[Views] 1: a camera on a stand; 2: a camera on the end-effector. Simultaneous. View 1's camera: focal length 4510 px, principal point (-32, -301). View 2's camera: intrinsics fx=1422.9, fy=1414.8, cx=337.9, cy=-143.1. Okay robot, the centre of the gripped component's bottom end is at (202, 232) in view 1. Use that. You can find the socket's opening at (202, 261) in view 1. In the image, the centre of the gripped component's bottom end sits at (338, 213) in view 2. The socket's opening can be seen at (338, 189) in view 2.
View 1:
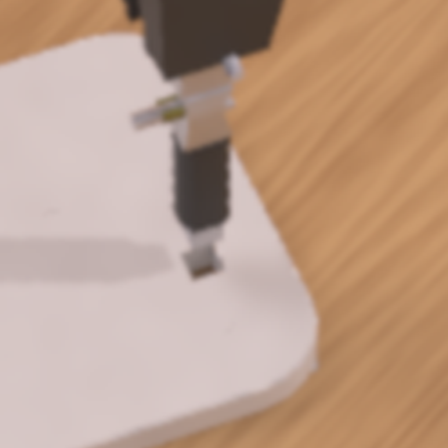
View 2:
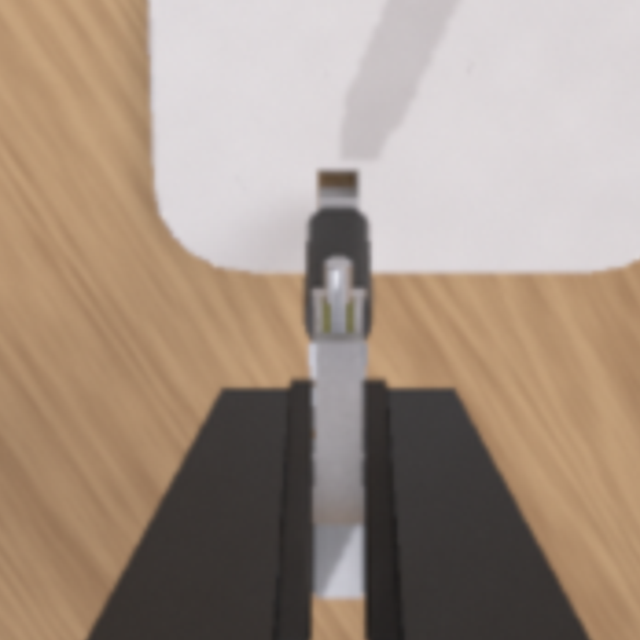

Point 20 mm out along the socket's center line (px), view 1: (201, 166)
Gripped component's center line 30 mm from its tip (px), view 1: (200, 86)
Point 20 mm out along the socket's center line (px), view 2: (338, 278)
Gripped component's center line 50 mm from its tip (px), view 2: (338, 519)
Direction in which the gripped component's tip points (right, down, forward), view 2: [0.00, -0.23, 0.97]
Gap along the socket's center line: 6.1 mm
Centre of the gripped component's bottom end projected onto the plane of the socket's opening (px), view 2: (338, 189)
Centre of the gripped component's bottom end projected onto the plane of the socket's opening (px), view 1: (202, 261)
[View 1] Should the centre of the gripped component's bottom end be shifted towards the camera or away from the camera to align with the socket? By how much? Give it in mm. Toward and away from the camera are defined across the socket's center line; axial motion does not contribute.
0.0 mm
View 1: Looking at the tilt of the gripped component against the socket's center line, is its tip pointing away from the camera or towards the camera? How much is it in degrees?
0.0°
